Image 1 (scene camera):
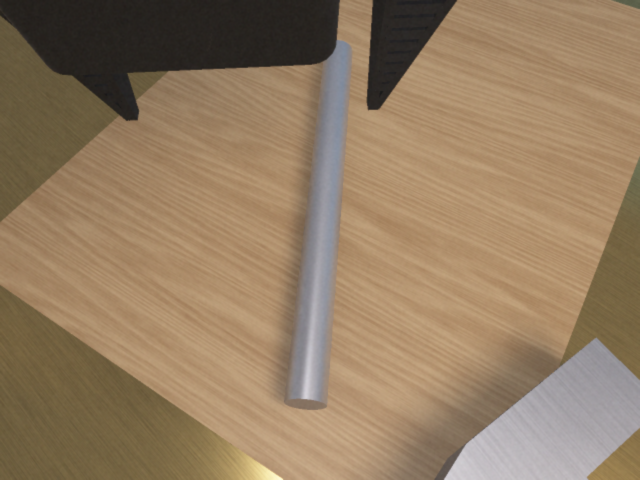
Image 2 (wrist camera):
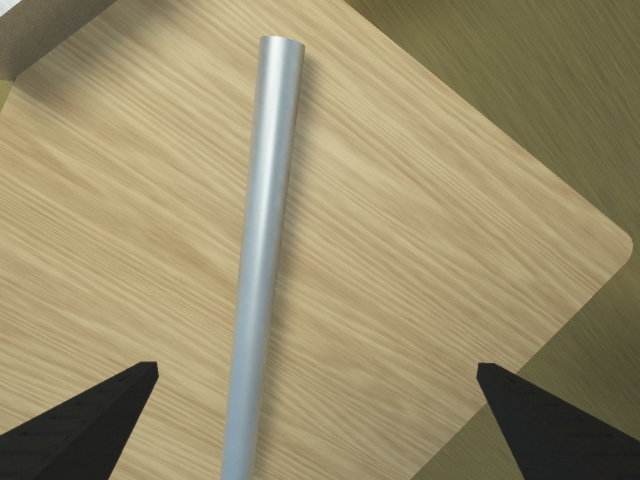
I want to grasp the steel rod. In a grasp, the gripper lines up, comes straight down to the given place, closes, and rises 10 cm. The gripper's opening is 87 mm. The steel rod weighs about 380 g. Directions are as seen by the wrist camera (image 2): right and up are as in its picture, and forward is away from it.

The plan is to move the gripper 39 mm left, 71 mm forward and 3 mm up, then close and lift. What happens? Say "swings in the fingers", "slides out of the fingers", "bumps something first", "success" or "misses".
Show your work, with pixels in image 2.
Open fingertips: (142, 307) and (329, 308)
Their height above the table: 6 mm
Way in: clear.
The fingers overlap it by 11 mm from their tips.
Width at the pads: 17 mm
Once gripped, the pads press on it about 10° from head-on.
Weight: about 380 g
Center of mass: (255, 297), 7 mm horizontally from the middle of where it's gripped
The pads can hold that.
Answer: success

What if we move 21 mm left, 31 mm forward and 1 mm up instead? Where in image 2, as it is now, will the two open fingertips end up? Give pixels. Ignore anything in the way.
(138, 337) and (382, 338)

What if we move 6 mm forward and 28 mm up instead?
(167, 266) and (467, 267)

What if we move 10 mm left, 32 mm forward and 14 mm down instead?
(169, 375) and (410, 376)

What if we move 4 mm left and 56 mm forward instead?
(205, 322) and (411, 323)

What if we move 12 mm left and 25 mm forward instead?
(154, 343) and (410, 344)

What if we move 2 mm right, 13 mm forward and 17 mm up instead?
(181, 300) and (464, 301)

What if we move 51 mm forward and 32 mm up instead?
(212, 248) and (424, 249)
